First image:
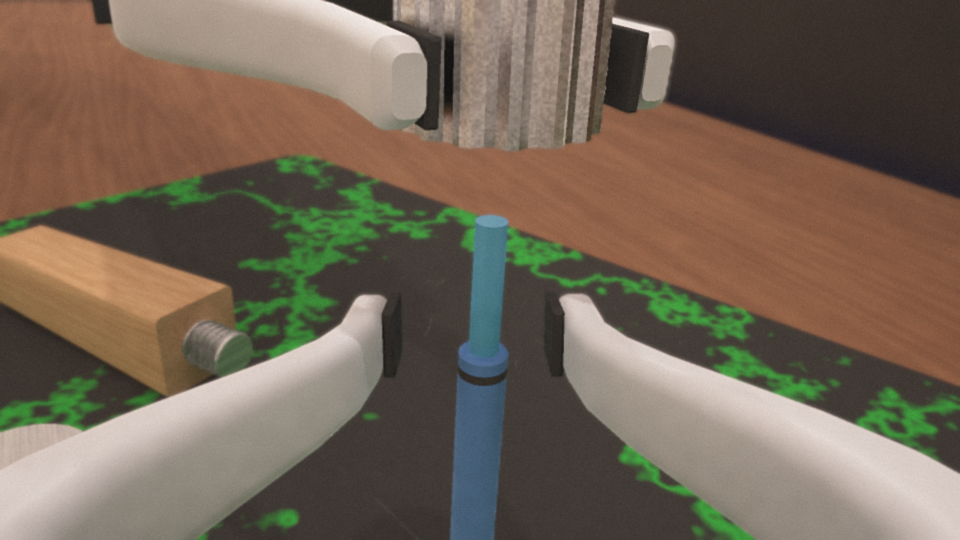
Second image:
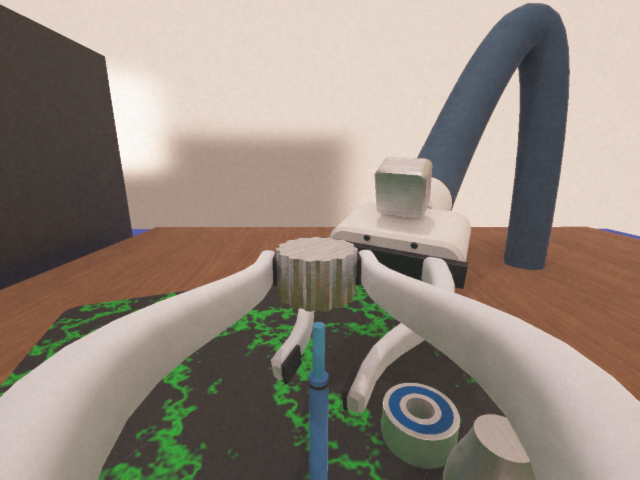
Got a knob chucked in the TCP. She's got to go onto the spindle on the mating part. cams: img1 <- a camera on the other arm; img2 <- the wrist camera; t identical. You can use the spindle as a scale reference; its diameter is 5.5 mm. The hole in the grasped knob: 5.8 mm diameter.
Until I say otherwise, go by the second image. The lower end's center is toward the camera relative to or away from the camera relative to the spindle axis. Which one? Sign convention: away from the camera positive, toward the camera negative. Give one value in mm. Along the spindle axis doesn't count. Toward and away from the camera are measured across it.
-1.5
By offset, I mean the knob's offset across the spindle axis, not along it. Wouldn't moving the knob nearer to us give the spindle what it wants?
No
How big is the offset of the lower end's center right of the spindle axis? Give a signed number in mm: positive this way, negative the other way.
-0.8
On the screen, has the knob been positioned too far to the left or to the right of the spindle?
It has been positioned too far to the left.
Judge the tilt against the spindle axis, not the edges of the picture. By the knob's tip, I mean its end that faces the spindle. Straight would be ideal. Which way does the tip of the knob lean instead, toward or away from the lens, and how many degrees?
Away from the lens, 2°
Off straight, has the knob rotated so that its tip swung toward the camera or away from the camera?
Away from the camera
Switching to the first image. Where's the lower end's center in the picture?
x=497, y=123
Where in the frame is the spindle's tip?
x=491, y=221
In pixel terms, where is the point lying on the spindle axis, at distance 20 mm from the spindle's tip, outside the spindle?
x=499, y=101
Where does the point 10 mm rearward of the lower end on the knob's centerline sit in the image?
x=500, y=59
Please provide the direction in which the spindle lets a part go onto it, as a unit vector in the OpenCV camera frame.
[-0.05, 0.90, 0.43]
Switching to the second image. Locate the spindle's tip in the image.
x=318, y=325
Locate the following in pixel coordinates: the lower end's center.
x=316, y=292
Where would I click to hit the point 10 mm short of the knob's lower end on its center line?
x=316, y=270
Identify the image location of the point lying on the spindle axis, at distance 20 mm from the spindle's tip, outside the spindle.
x=318, y=282
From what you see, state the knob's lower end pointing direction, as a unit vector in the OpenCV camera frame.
[0.00, 0.96, 0.27]
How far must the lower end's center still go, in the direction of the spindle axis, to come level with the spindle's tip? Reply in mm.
16.1 mm
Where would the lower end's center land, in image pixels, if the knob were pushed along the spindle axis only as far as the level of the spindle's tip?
x=316, y=326
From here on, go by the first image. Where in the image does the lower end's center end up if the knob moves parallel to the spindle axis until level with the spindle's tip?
x=491, y=217
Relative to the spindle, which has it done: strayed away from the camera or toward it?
away
